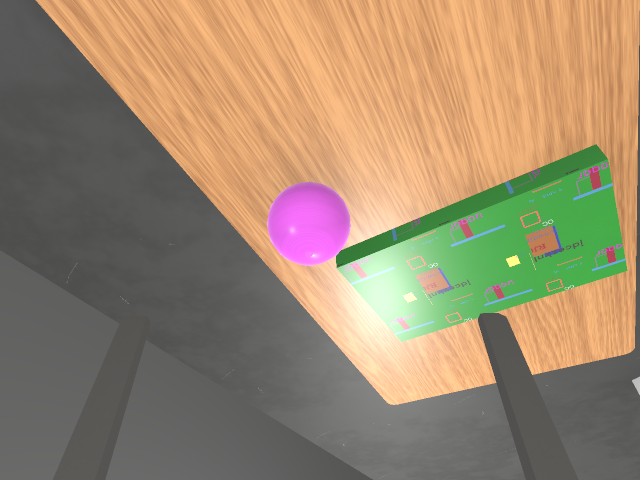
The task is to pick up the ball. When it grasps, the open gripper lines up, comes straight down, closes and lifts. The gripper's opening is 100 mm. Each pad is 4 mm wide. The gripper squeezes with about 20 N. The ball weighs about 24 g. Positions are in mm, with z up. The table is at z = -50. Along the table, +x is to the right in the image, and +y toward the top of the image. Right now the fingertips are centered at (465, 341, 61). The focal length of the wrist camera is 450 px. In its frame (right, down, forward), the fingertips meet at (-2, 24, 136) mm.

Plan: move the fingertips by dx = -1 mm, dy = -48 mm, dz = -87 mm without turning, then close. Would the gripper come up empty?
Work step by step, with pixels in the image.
Open fingertips: (214, 232) and (408, 231)
Their height above the table: 24 mm
Way in: clear.
The fingers overlap it by 19 mm from their tips.
Width at the pads: 41 mm
Once gripped, the pads press on it about 15° from head-on.
Weight: about 24 g
Center of mass: (309, 223), 4 mm horizontally from the middle of where it's gripped
The pads can hold that.
Answer: No.

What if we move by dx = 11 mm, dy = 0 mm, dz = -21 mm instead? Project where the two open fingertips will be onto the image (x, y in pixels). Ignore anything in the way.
(197, 266) and (495, 263)

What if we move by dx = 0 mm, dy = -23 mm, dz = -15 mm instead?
(176, 321) and (452, 319)

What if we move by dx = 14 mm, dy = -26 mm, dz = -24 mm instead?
(221, 307) and (483, 304)

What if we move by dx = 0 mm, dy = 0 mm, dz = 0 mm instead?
(149, 319) and (478, 316)

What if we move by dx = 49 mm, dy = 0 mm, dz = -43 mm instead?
(311, 221) and (579, 219)

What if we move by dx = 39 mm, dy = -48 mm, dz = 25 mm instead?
(283, 462) and (576, 458)

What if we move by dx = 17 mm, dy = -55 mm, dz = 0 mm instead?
(231, 400) and (487, 397)
